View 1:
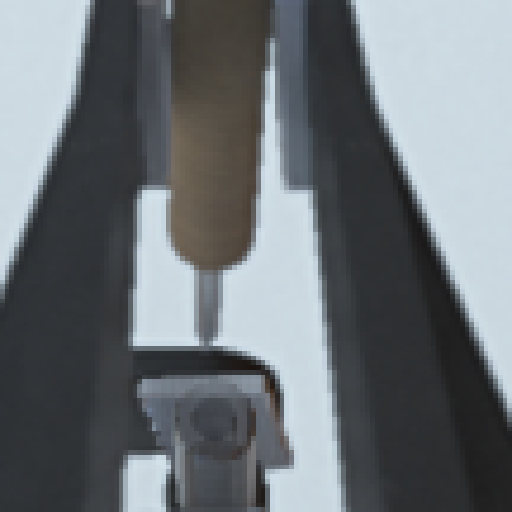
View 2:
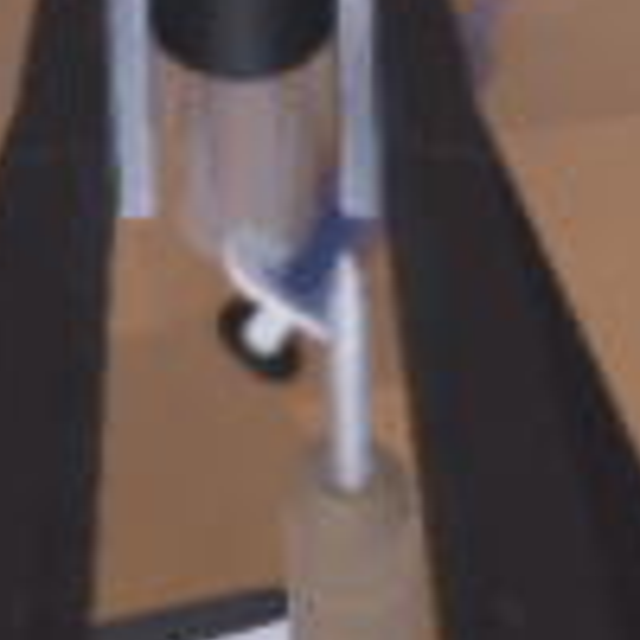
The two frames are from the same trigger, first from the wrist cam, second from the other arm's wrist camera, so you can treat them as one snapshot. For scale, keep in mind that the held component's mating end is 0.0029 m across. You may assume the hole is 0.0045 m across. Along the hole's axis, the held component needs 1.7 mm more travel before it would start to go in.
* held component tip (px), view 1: [205, 349]
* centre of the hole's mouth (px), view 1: [214, 418]
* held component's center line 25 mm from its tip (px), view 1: [212, 215]
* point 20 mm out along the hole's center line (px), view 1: [210, 315]
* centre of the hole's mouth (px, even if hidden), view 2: [248, 221]
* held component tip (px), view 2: [346, 251]
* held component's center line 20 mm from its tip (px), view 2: [348, 464]
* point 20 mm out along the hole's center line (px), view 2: [256, 445]
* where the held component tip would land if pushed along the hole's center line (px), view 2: [346, 232]
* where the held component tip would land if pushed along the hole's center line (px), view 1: [206, 357]
